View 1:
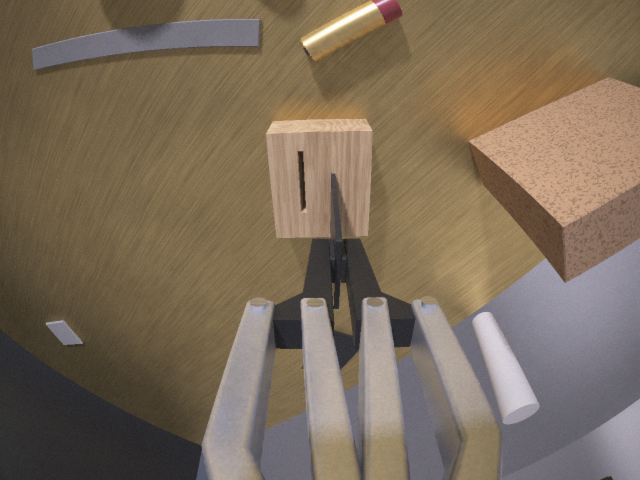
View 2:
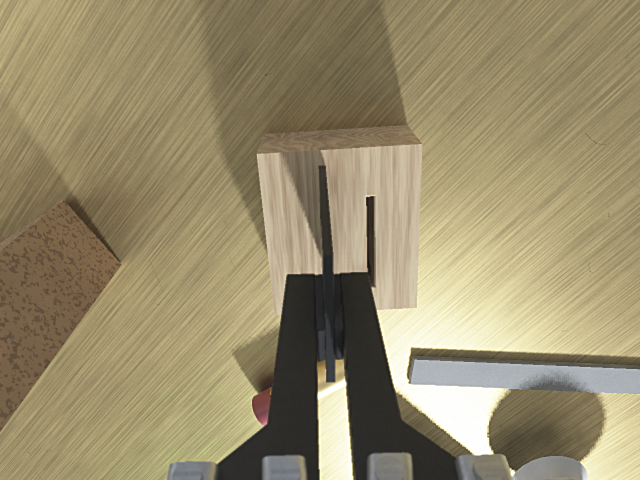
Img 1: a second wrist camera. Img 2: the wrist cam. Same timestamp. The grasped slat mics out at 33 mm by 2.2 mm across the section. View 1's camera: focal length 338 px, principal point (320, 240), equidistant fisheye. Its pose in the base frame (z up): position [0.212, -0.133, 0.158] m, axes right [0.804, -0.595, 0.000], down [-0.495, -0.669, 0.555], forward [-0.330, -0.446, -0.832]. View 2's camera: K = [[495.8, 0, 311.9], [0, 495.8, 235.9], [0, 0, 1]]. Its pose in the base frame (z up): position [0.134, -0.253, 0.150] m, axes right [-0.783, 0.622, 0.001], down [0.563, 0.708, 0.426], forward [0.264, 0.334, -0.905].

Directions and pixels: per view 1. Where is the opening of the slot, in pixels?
(302, 183)
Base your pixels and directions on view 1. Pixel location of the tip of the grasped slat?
(332, 202)
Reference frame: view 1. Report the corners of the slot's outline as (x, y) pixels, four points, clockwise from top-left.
(297, 151), (303, 151), (306, 211), (301, 211)
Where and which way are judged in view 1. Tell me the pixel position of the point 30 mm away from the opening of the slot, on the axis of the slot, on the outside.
(299, 211)
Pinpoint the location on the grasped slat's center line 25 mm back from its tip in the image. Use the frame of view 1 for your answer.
(334, 227)
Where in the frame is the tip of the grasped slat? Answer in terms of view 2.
(323, 214)
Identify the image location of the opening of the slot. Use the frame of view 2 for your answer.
(370, 243)
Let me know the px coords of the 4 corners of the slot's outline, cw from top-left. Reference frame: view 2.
(366, 196), (374, 196), (374, 286), (367, 286)
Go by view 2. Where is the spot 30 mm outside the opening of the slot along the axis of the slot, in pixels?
(382, 290)
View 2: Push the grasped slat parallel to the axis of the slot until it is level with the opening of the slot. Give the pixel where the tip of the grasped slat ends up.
(323, 214)
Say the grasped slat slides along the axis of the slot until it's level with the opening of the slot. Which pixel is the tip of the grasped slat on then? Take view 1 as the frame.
(332, 202)
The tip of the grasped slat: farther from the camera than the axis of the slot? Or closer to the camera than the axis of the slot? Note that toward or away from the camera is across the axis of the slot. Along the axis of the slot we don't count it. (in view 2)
Closer
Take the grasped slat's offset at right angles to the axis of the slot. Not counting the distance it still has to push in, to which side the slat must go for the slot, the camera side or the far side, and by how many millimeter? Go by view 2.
To the far side, 13.1 mm.
